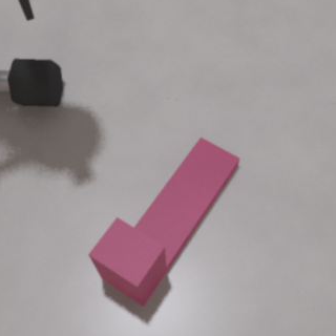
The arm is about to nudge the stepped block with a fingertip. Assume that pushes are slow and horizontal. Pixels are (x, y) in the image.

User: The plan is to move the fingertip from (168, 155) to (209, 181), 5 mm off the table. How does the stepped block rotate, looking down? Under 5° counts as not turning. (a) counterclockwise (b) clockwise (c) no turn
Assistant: b
